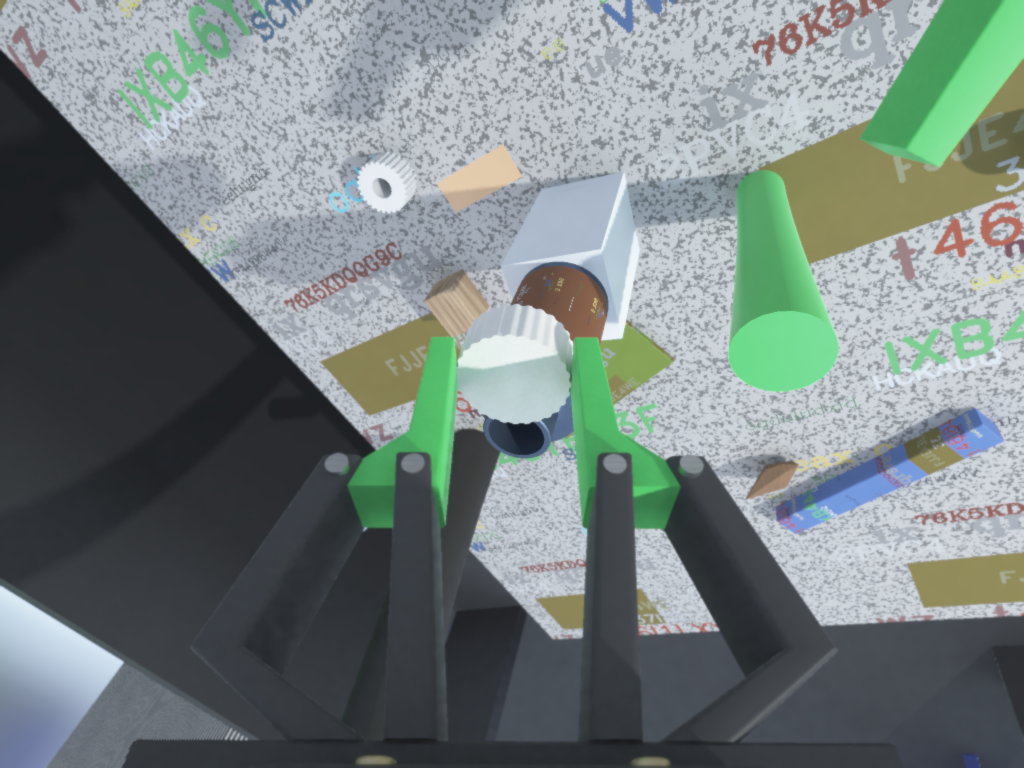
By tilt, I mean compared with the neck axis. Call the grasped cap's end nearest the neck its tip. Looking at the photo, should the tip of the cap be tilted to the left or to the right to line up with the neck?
To the right.
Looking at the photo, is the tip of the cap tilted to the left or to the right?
To the left.
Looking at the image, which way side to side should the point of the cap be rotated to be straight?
Right
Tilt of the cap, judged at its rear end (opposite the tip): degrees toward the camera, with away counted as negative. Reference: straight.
2°
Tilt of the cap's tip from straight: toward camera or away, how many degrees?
Away, 2°
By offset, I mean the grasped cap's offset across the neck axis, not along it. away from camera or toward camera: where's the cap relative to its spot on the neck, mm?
toward camera, 44.7 mm
